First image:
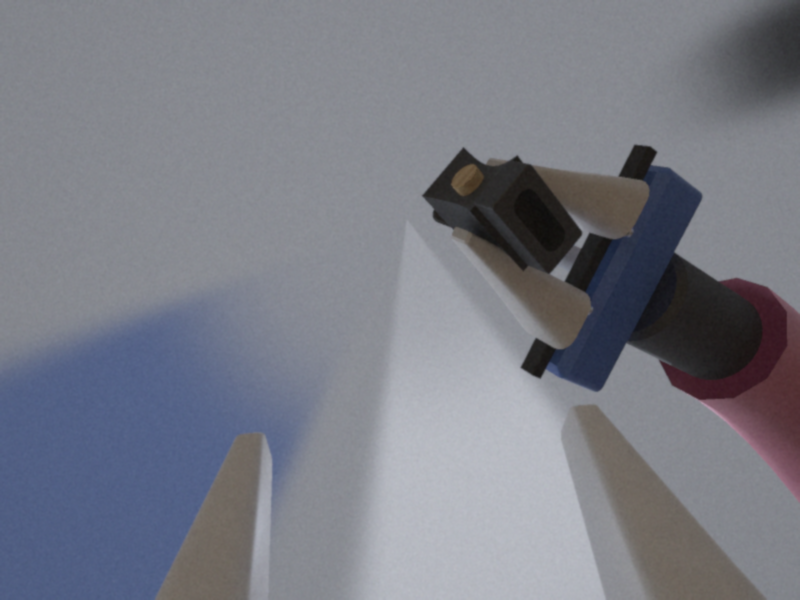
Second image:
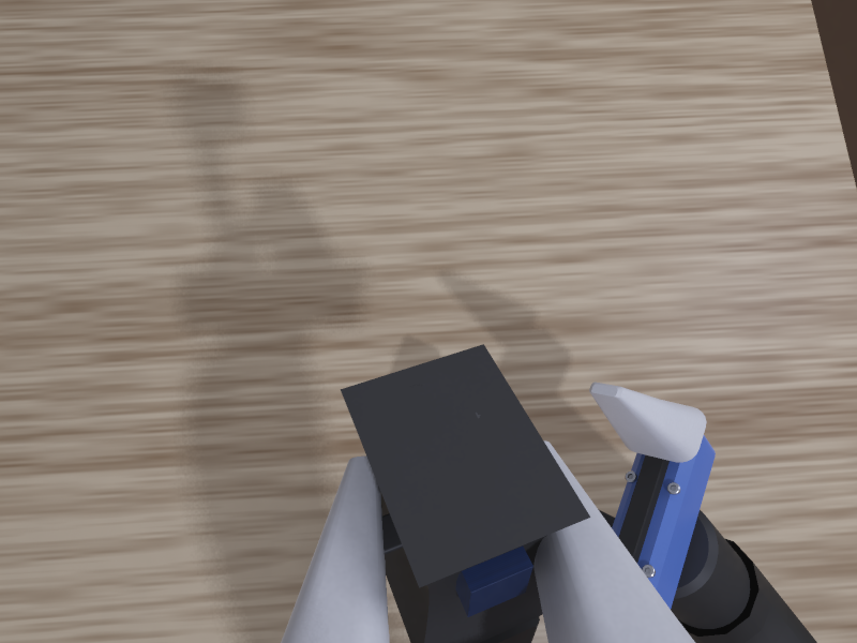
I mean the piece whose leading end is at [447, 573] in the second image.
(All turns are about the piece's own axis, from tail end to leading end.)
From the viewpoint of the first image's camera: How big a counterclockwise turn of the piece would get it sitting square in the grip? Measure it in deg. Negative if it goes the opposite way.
+17

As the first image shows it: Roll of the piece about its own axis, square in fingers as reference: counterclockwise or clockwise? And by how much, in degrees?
Clockwise, 17°
